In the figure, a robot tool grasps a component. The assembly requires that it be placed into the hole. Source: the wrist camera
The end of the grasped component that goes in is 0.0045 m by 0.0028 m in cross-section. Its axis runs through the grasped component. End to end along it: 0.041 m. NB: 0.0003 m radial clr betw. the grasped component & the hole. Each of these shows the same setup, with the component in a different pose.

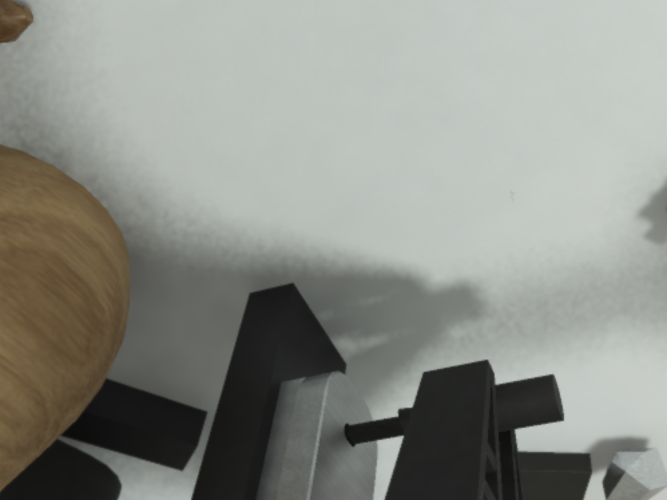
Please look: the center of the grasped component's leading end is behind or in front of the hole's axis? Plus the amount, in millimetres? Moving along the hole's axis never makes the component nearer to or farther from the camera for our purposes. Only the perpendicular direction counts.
0.0 mm
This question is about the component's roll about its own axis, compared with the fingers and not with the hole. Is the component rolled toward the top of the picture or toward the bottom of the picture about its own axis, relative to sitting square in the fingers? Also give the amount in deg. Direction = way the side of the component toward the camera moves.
0 degrees
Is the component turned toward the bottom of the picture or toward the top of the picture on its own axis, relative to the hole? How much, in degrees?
0 degrees
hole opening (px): (350, 435)
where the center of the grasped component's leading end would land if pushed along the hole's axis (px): (350, 435)
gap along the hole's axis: 0.1 mm

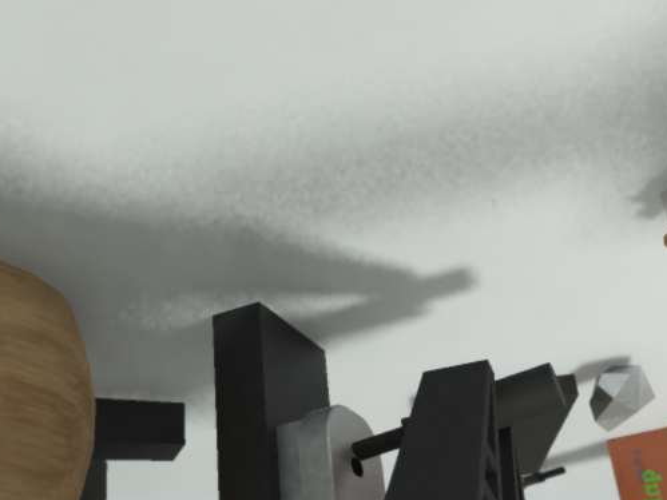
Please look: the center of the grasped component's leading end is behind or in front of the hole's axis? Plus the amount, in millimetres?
behind, 0.8 mm
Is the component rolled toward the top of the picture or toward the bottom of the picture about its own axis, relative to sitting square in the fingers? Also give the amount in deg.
0 degrees
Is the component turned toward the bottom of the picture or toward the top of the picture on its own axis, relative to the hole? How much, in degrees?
up, 20 degrees
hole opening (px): (357, 467)
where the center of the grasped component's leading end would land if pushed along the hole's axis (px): (355, 452)
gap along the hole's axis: 0.3 mm

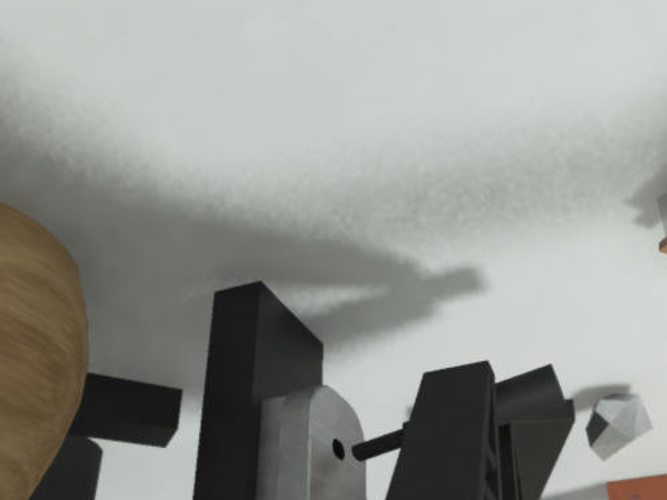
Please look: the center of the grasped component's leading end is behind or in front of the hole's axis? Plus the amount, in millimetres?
behind, 1.0 mm
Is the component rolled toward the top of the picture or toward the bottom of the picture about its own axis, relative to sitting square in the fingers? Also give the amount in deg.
down, 17 degrees
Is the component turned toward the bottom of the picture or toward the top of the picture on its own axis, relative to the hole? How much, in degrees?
down, 4 degrees
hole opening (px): (338, 449)
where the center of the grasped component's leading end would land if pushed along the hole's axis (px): (341, 456)
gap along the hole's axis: 3.0 mm

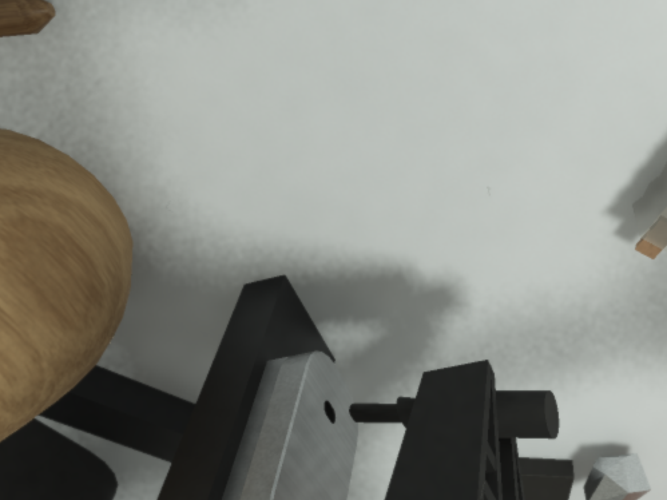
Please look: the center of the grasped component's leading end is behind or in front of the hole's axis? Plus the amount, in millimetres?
in front, 1.1 mm
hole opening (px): (330, 411)
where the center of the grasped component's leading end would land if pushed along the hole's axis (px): (328, 417)
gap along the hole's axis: 5.6 mm

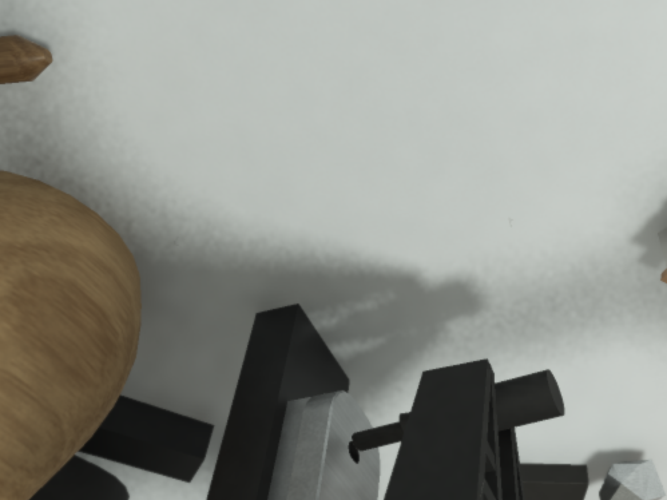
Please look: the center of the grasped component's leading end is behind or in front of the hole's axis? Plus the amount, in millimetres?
in front, 2.6 mm
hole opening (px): (354, 452)
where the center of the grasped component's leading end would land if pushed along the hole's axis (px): (347, 444)
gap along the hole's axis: 2.1 mm

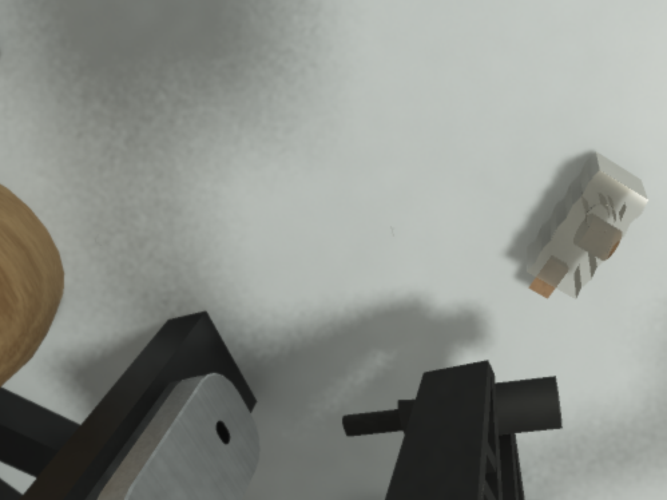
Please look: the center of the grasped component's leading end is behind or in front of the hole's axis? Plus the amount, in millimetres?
in front, 4.0 mm
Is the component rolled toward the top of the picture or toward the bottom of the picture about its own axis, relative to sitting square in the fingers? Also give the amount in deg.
up, 17 degrees
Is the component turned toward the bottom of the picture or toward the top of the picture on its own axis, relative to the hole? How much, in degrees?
up, 1 degree
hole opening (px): (223, 432)
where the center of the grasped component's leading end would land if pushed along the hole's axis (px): (214, 449)
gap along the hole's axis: 28.5 mm

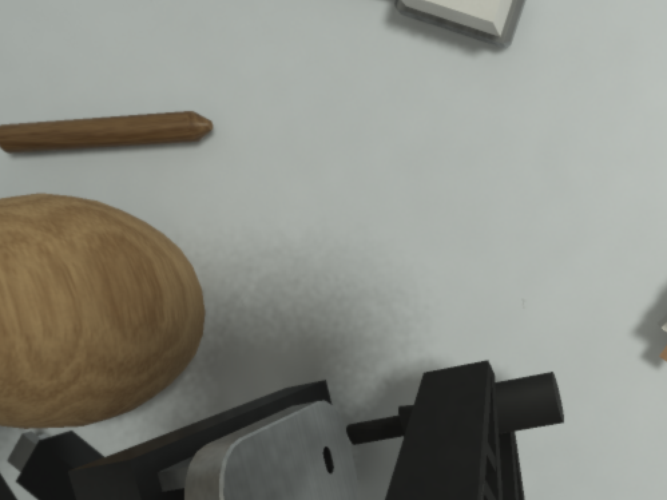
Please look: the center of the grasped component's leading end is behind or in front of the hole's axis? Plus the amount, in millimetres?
behind, 1.7 mm
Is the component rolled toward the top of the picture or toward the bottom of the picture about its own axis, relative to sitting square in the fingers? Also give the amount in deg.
up, 13 degrees
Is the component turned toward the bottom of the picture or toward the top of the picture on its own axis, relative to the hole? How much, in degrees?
down, 29 degrees
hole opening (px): (328, 460)
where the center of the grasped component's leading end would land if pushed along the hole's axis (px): (328, 438)
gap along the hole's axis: 4.7 mm

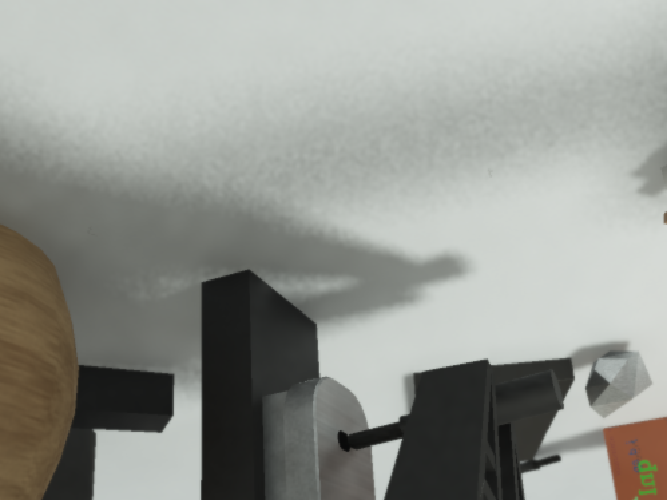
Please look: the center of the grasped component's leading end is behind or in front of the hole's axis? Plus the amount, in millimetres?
behind, 3.5 mm
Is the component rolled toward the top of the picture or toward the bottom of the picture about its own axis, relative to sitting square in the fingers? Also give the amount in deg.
down, 23 degrees
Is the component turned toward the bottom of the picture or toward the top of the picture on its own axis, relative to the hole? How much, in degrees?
down, 3 degrees
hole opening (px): (344, 441)
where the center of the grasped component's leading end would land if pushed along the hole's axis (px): (351, 442)
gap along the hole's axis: 0.2 mm
